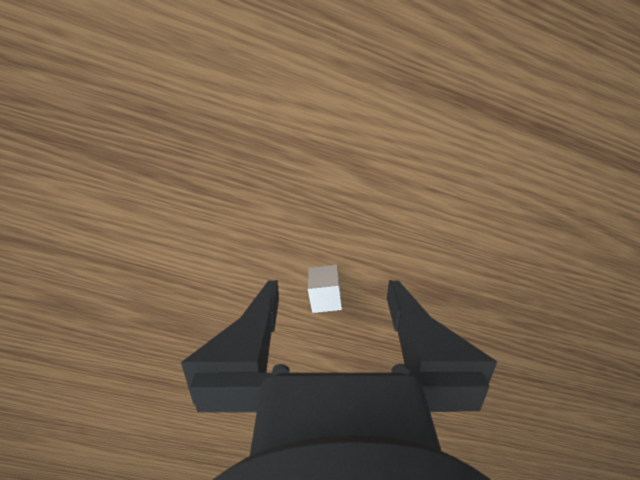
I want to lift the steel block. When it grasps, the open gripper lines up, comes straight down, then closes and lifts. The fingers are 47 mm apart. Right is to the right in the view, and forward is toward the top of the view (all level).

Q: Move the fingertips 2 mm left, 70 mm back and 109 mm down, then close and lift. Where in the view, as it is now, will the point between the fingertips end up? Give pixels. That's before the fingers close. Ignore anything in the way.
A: (323, 271)

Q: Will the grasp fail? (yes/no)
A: no
